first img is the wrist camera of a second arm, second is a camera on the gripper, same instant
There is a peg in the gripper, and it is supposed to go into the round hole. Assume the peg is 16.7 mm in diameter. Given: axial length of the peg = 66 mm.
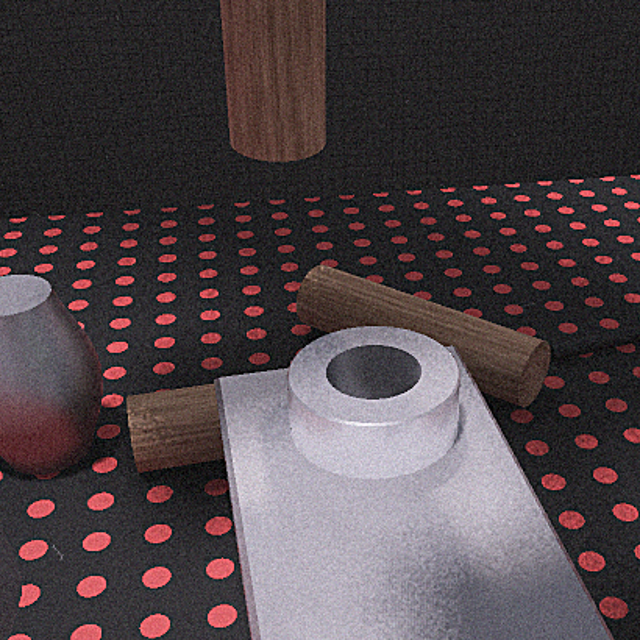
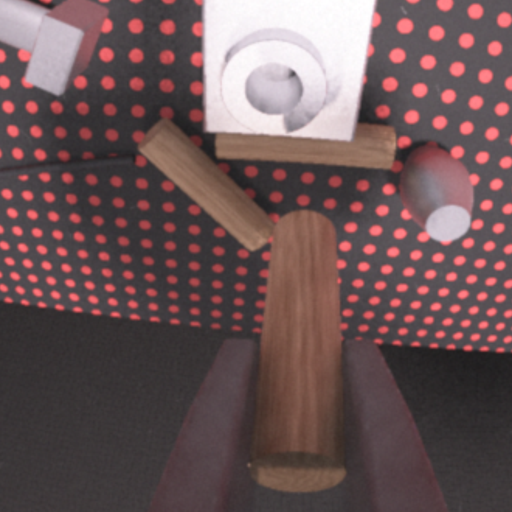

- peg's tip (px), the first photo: (278, 140)
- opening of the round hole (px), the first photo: (373, 371)
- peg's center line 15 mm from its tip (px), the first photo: (275, 56)
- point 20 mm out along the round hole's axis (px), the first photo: (372, 272)
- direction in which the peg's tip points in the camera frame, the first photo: [-0.06, 0.78, 0.62]
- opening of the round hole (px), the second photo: (273, 89)
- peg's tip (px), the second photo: (304, 236)
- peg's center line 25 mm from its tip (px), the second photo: (302, 303)
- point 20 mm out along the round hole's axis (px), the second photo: (270, 121)
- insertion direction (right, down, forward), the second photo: [0.02, -0.72, 0.70]
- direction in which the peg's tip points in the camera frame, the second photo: [0.04, -0.67, 0.75]
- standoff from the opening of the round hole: 34.0 mm
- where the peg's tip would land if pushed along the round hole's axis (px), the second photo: (303, 166)
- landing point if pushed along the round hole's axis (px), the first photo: (290, 306)

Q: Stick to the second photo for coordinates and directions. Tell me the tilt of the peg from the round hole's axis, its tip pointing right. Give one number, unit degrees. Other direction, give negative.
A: 1

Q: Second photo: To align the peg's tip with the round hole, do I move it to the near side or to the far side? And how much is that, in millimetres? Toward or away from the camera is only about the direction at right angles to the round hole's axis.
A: 26.4 mm to the near side

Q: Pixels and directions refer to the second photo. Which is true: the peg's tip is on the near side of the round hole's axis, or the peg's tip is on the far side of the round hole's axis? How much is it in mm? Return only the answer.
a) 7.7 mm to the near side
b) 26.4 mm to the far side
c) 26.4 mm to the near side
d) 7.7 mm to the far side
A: b

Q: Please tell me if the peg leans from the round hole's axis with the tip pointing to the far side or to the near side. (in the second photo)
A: far side

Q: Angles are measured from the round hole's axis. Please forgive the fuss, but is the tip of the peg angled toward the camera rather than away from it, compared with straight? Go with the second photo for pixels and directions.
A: No

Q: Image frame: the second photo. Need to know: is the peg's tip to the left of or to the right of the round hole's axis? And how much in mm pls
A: 9.9 mm right

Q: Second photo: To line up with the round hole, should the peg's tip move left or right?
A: left

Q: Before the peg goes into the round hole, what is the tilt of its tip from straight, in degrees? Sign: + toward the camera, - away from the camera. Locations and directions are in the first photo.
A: -4°
